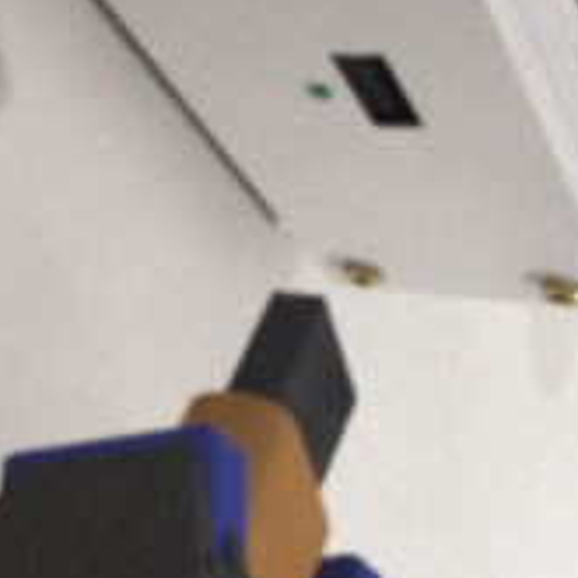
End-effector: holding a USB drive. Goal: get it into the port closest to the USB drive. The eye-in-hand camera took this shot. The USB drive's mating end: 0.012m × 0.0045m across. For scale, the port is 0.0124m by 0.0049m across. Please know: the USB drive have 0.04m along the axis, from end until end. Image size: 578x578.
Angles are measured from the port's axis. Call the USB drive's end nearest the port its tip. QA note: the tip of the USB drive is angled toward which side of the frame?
Right

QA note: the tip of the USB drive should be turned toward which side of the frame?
Left

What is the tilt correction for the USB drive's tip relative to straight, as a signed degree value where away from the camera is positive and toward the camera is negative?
-20°
